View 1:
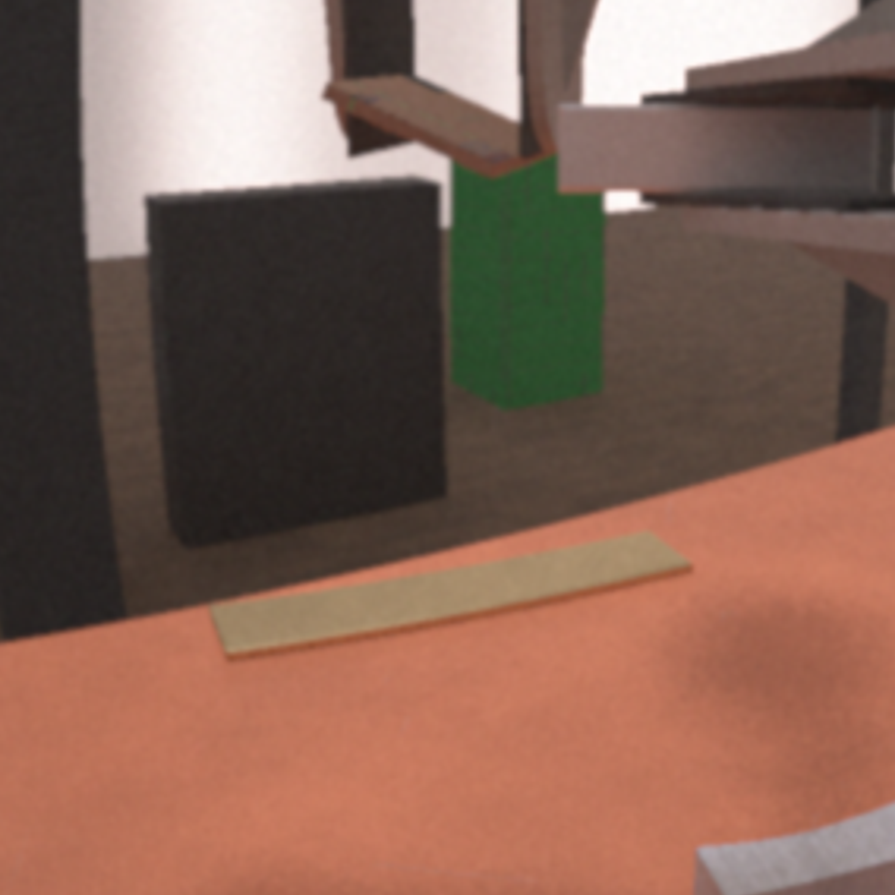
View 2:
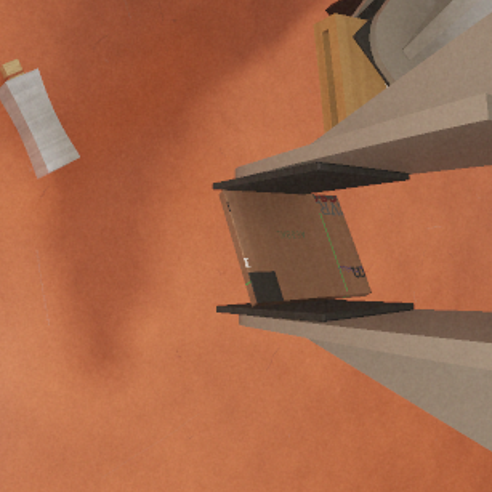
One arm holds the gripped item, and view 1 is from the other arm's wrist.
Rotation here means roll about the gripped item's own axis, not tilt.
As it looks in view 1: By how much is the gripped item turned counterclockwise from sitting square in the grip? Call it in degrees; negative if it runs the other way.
-24
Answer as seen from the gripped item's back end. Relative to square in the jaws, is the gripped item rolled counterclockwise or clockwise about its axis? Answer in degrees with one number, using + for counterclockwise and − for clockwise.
+24
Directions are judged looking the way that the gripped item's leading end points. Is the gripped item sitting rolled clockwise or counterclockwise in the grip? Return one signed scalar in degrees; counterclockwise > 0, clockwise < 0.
+24
